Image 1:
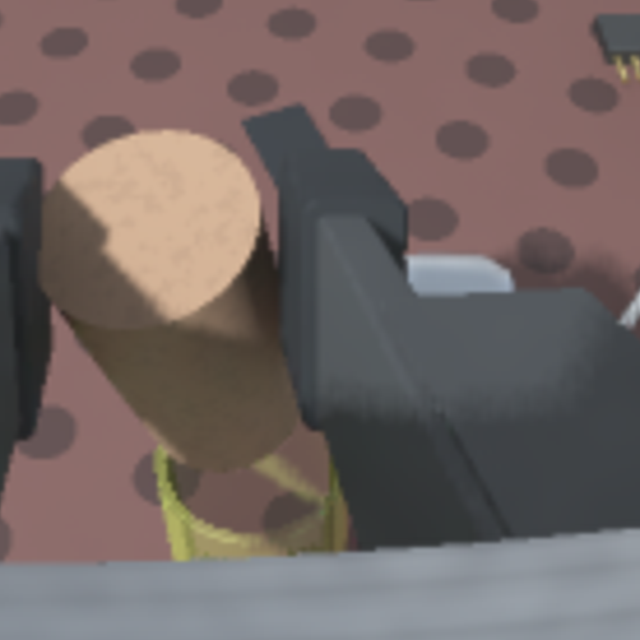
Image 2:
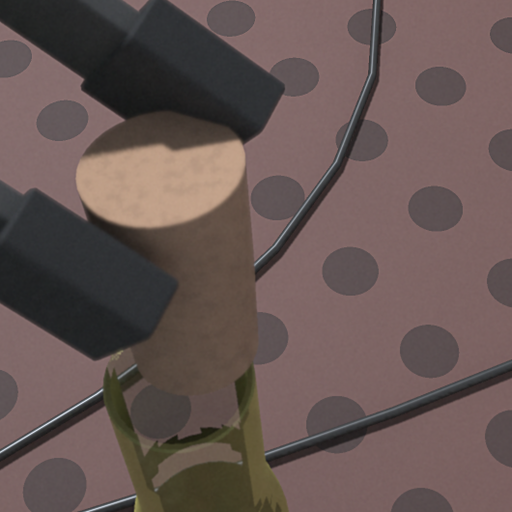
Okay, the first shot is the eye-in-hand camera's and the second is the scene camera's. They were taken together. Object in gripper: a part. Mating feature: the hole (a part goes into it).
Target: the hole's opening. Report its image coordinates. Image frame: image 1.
(252, 456)
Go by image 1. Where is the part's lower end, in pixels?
(225, 398)
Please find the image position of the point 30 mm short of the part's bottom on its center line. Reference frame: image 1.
(164, 270)
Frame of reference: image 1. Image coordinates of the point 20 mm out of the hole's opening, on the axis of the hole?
(245, 366)
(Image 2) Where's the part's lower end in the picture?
(196, 344)
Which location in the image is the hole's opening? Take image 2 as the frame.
(178, 379)
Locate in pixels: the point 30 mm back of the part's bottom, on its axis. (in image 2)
(169, 209)
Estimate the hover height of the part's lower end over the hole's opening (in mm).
9.7 mm
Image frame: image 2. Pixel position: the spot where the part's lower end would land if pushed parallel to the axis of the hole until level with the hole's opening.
(201, 371)
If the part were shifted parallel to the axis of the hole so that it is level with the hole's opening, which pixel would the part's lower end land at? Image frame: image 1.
(229, 440)
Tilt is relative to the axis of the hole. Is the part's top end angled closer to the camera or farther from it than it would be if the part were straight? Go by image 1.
It's angled closer to the camera.
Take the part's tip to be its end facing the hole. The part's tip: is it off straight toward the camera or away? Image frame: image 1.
Away, by 6.8°.
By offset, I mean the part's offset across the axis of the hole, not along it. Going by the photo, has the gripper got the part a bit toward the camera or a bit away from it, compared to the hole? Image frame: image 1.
A bit away from the camera, 2.8 mm.
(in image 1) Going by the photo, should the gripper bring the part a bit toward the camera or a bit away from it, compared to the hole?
A bit toward the camera, 2.8 mm.
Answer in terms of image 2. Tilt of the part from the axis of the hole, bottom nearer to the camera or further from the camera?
Nearer
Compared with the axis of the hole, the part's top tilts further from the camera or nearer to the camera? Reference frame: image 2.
Further
